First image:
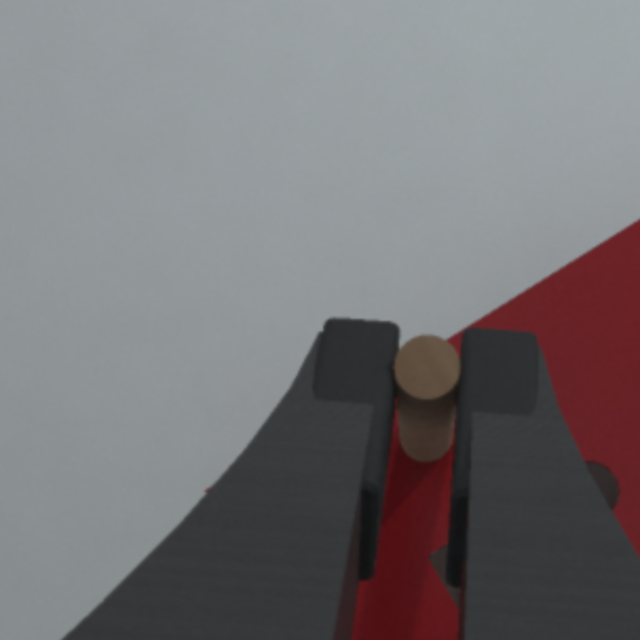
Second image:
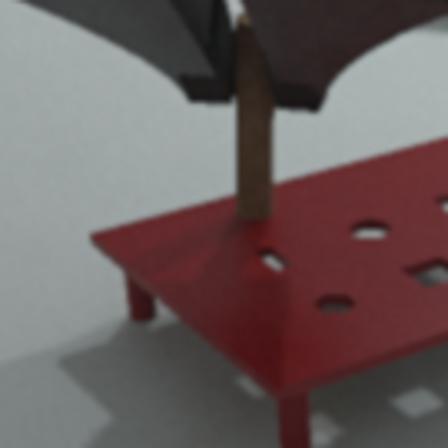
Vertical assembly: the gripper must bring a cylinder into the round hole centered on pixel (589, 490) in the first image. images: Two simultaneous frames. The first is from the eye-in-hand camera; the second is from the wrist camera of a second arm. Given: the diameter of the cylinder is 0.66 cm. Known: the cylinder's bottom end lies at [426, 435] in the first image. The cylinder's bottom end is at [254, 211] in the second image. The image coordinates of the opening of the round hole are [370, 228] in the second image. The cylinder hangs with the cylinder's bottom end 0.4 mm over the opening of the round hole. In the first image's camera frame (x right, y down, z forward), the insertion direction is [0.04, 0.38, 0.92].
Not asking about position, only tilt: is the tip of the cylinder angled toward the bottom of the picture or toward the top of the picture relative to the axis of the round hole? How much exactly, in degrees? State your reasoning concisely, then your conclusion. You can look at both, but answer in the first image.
Tip at [426, 435]
30 mm back along its center line: [427, 378]
If it were straight, that would be at [406, 380]
The difference has a component of 2.6 px toward the top of the picture
At about 9.56 px/mm, that's 2.6 / 9.56 = 0.3 mm
Its rear end leans asin(0.3 / 30) = 1° that way, so its tip points toward the bottom of the picture
Answer: 1° down

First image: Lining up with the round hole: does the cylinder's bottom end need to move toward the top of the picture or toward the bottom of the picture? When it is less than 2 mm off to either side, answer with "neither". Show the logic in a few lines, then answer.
Tip at [426, 435], round hole at [589, 490]
Gap along the axis ≈ 0.4 mm
Pushed straight in, it lands at [426, 435]
Its miss has a component of 56.1 px toward the top of the picture
Scale that way ≈ 8.24 px/mm
Offset = 56.1 / 8.24 = 6.8 mm
Answer: Down

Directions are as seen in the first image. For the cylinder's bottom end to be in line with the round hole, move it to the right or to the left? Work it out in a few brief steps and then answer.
Tip at [426, 435], round hole at [589, 490]
Gap along the axis ≈ 0.4 mm
Pushed straight in, it lands at [426, 435]
Its miss has a component of 162.8 px to the left
Scale that way ≈ 8.14 px/mm
Offset = 162.8 / 8.14 = 20.0 mm
Answer: Right

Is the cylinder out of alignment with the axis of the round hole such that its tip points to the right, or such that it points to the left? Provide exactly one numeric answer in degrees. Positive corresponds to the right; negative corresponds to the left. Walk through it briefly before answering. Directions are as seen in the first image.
Tip at [426, 435]
30 mm back along its center line: [427, 378]
If it were straight, that would be at [406, 380]
The difference has a component of 20.2 px to the right
At about 9.64 px/mm, that's 20.2 / 9.64 = 2.1 mm
Its rear end leans asin(2.1 / 30) = 4° that way, so its tip points to the left
Answer: -4
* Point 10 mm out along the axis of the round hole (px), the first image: [593, 477]
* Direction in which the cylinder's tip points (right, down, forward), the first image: [-0.03, 0.39, 0.92]
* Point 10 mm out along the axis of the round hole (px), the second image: [368, 175]
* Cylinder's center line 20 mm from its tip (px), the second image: [254, 103]
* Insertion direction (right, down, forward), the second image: [-0.05, 0.85, 0.53]
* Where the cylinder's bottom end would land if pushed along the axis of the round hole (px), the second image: [254, 213]

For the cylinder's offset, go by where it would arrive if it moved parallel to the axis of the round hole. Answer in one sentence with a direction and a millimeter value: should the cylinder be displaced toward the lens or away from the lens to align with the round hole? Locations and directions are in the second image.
It should be displaced 7.7 mm toward the lens.

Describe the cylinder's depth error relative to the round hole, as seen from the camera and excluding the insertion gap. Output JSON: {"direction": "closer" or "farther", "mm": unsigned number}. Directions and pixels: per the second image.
{"direction": "farther", "mm": 7.7}
